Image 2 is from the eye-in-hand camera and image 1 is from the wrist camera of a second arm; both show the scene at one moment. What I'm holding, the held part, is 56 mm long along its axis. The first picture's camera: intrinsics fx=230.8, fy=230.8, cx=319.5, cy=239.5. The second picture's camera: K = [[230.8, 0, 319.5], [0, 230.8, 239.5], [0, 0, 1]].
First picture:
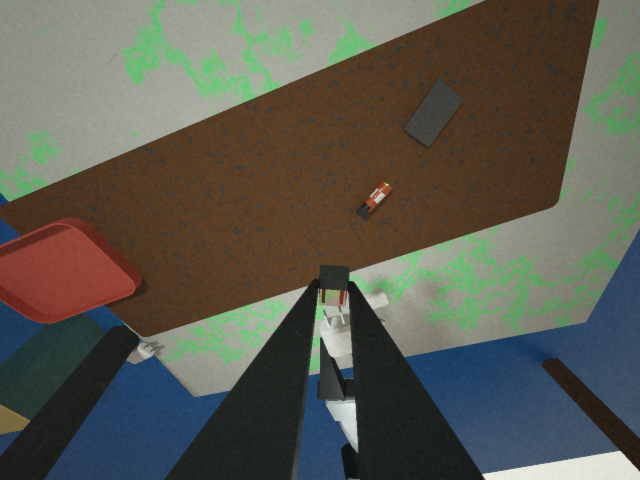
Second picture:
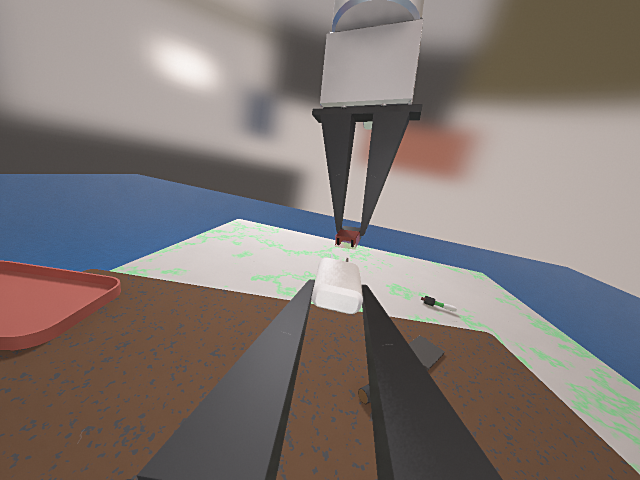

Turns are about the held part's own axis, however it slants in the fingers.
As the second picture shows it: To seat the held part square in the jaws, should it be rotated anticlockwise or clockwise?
anticlockwise
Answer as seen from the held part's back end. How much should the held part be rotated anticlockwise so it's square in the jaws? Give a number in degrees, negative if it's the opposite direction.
8
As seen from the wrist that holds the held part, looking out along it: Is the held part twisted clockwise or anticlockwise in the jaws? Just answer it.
clockwise
